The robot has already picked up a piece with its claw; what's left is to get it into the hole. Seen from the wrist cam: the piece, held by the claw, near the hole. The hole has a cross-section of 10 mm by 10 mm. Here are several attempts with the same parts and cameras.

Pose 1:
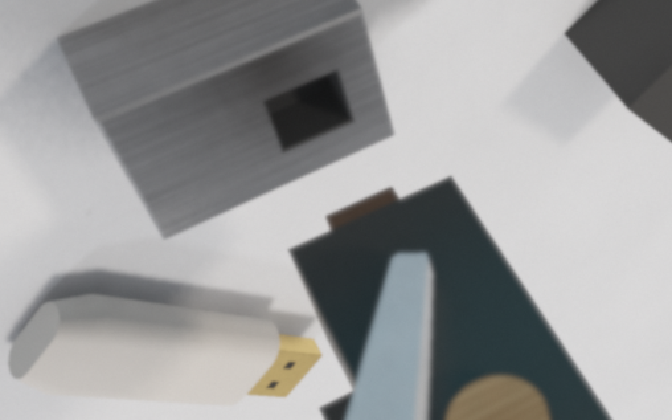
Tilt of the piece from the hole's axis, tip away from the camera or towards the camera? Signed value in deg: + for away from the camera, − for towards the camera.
2.4
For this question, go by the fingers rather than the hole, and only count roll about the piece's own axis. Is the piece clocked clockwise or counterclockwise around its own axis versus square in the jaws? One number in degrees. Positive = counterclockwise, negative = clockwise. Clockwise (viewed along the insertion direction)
0.0
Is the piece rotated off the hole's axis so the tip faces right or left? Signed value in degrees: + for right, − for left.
1.0
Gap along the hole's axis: 13 mm

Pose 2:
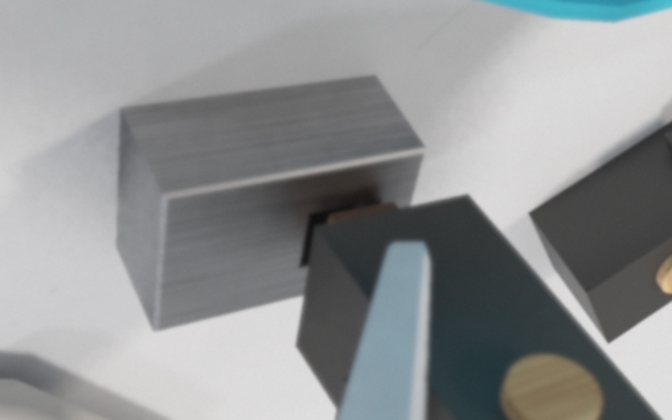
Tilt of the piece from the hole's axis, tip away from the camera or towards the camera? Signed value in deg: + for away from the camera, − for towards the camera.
2.9
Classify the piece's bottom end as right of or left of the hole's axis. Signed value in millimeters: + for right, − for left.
2
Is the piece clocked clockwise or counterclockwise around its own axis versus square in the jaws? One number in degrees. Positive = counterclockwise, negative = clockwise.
-23.5
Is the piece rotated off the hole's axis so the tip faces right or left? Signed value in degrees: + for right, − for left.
-4.4
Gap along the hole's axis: 1 mm

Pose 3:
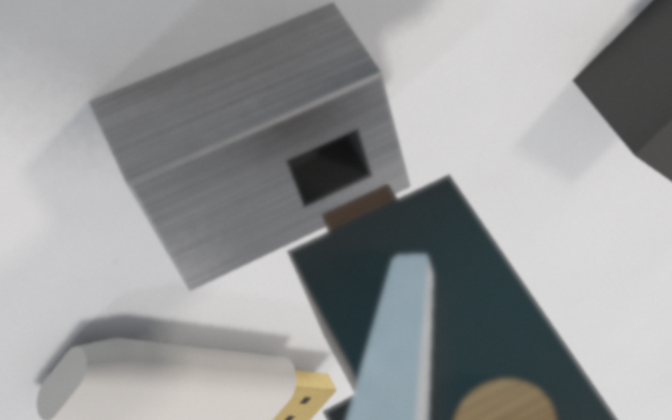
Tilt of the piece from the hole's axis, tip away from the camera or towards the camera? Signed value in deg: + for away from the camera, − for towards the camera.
0.0
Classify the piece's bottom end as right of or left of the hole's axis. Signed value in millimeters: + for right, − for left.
0
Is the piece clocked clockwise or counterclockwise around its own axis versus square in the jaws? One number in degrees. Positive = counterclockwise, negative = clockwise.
0.0
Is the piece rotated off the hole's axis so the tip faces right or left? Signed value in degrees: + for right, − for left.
0.0
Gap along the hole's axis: 10 mm

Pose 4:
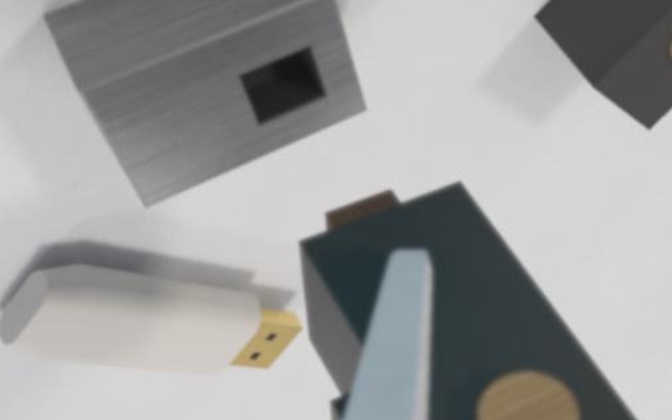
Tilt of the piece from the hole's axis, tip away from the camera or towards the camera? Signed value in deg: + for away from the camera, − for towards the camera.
-0.3
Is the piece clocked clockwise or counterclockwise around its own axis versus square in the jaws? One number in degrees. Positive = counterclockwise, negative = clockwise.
-10.2
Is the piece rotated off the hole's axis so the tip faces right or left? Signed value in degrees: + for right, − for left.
-1.6
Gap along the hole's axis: 23 mm

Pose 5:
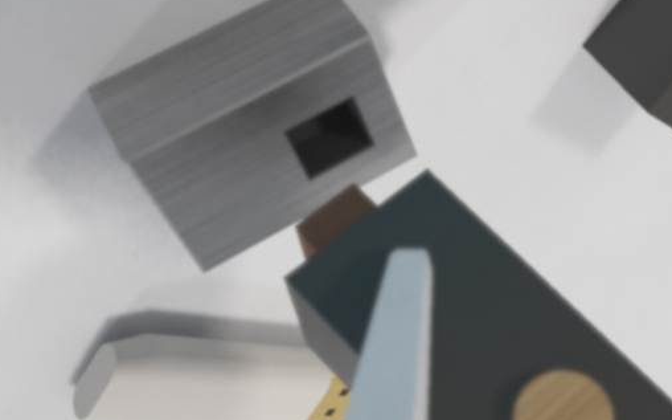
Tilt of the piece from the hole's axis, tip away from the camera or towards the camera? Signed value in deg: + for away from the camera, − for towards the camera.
-15.9
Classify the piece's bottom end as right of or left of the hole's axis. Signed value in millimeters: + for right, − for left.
-6
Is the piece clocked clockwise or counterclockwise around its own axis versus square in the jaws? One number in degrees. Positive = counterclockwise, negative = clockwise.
0.6
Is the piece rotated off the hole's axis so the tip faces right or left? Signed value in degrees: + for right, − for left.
-10.7
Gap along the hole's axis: 13 mm

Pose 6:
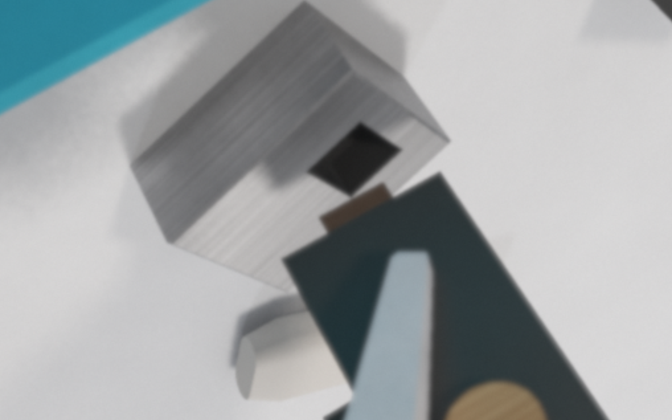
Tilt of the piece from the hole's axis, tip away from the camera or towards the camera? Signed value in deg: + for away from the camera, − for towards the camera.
-0.2
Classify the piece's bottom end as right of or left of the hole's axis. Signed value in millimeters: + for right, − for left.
-4
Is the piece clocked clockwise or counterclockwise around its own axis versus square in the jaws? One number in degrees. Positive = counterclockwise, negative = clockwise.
5.8
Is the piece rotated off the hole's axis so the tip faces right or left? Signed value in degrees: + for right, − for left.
0.8
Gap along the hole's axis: 12 mm

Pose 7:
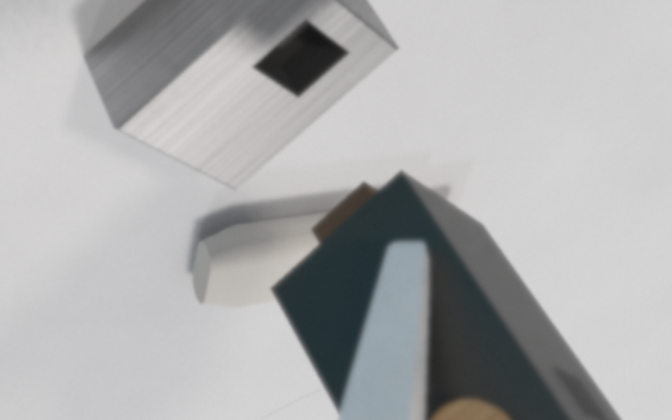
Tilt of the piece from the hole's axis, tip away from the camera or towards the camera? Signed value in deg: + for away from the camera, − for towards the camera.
0.4
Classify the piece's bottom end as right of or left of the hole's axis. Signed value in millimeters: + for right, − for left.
-4
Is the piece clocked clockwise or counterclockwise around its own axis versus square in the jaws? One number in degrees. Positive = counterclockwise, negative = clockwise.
26.4
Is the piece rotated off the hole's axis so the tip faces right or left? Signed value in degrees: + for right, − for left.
-2.2
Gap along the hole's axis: 29 mm

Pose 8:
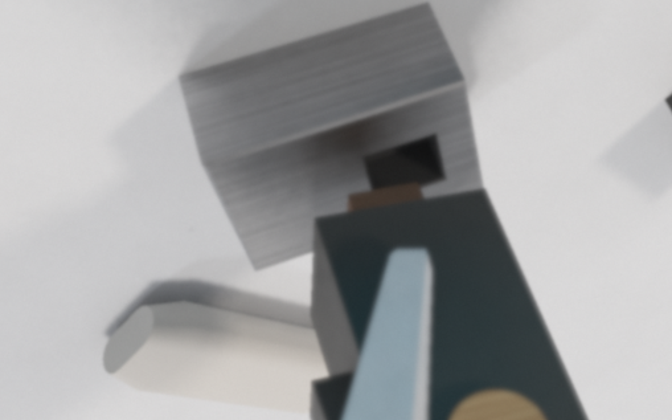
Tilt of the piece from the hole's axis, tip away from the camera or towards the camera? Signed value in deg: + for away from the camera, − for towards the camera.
0.0
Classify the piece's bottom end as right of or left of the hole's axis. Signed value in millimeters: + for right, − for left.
-5
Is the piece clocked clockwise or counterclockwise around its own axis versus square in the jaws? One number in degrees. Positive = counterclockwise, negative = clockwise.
-14.3
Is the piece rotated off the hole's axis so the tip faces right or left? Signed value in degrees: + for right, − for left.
0.0
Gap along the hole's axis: 5 mm
